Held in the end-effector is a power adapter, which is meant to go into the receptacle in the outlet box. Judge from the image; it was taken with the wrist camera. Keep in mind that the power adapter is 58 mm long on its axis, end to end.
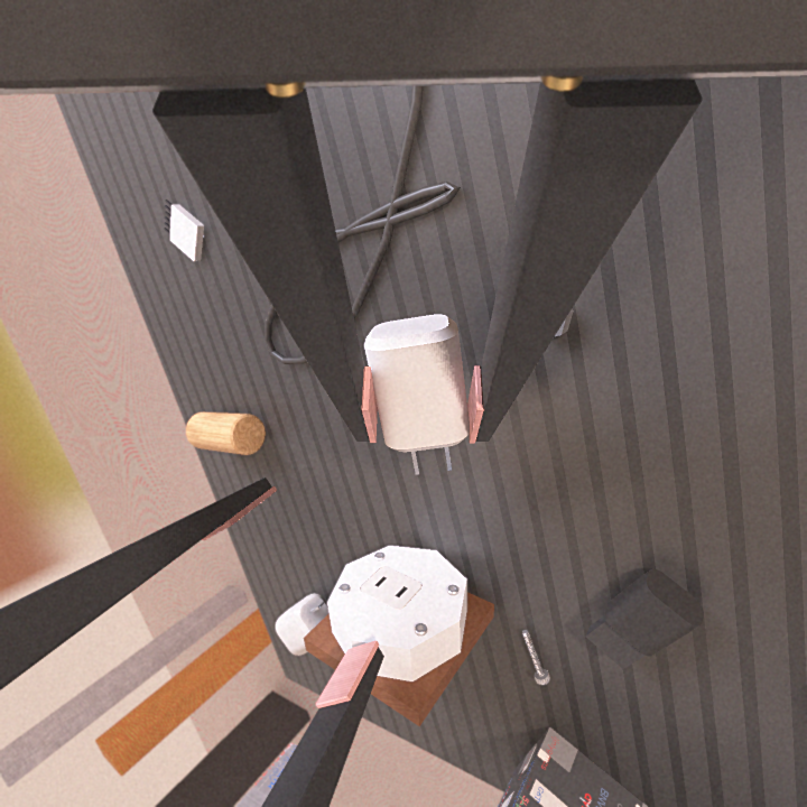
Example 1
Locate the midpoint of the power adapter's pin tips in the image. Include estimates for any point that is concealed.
[433, 468]
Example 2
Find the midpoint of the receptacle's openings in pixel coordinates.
[391, 586]
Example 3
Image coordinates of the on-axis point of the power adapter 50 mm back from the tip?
[413, 349]
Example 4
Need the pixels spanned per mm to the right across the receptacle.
2.1
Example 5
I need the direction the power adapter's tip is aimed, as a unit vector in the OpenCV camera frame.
[0.16, 0.88, 0.44]
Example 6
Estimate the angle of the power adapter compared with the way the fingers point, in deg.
38.2°
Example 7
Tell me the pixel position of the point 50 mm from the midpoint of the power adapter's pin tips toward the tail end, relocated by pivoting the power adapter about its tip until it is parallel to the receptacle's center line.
[427, 345]
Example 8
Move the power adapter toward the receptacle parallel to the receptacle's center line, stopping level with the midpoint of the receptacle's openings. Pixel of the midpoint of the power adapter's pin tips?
[439, 607]
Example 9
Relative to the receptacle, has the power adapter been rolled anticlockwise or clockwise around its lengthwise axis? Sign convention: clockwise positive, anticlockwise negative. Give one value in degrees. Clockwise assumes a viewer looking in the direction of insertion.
-34.2
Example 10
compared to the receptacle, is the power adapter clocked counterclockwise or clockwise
counterclockwise
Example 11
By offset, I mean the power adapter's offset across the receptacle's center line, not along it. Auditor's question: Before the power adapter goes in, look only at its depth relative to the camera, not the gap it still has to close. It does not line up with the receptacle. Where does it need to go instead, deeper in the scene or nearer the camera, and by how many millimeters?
Deeper in the scene, 15.4 mm
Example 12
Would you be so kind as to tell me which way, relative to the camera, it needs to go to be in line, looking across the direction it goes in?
Away from the camera
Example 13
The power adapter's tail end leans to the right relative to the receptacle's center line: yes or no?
No
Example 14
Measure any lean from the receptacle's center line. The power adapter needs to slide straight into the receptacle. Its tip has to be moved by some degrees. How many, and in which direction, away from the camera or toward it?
2.7 degrees, toward the camera.
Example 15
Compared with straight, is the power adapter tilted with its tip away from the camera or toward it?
It's tilted with its tip away from the camera.
